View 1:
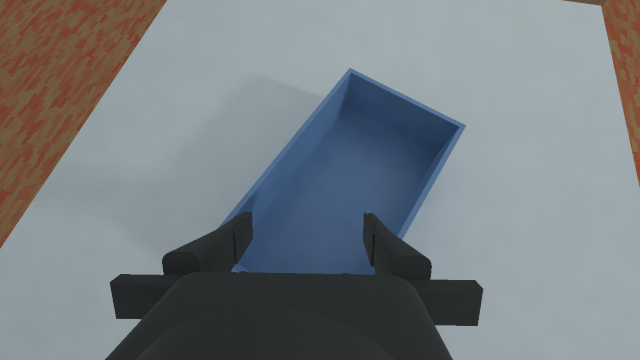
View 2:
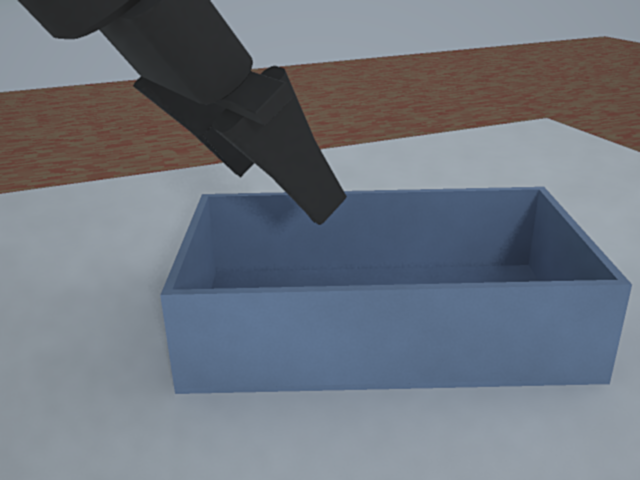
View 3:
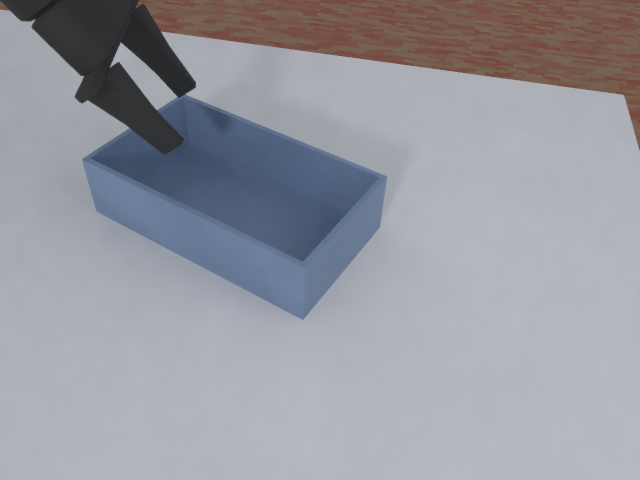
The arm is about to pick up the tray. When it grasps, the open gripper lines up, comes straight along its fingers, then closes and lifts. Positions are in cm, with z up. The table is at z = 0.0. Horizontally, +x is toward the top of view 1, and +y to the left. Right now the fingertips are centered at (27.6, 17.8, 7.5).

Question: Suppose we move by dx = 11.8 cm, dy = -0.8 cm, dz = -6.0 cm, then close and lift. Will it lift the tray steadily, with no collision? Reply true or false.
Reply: true

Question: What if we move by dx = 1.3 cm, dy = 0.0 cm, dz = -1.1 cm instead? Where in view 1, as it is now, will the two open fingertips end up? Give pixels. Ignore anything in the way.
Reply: (258, 209) and (359, 210)

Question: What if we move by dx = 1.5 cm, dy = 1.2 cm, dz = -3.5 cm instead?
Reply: (249, 215) and (338, 216)

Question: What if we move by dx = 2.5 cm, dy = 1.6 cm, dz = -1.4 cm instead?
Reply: (236, 193) and (333, 194)

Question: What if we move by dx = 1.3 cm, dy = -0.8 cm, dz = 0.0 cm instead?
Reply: (268, 204) and (375, 205)
